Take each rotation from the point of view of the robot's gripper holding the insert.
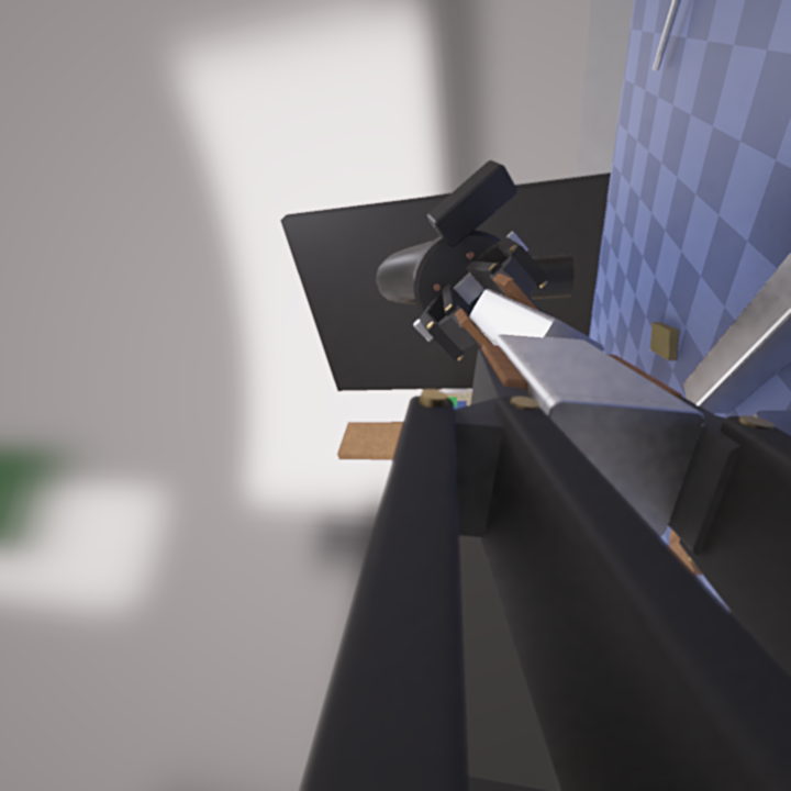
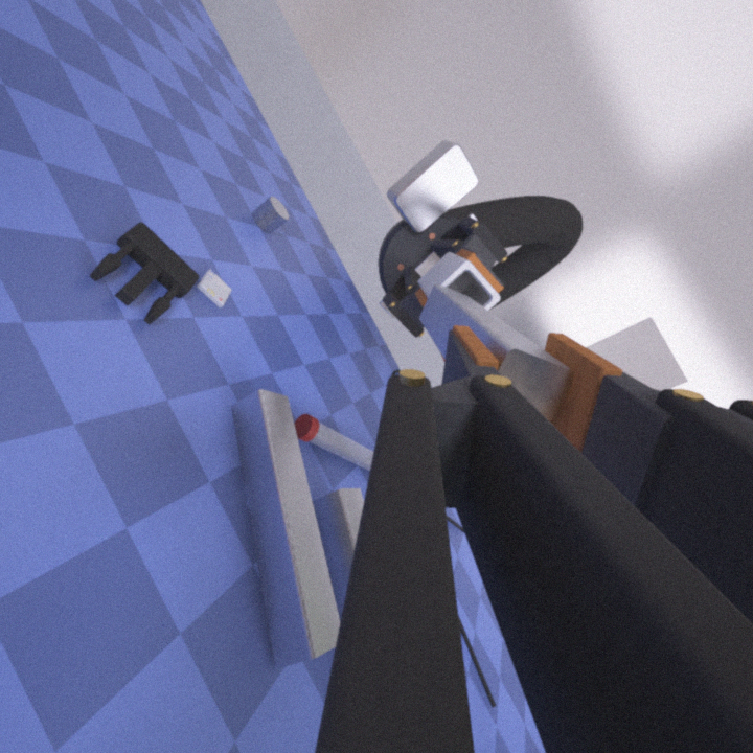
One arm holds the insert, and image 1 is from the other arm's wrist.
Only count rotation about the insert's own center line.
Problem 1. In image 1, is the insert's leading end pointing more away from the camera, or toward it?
Toward
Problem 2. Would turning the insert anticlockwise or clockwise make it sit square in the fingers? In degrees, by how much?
18 deg anticlockwise
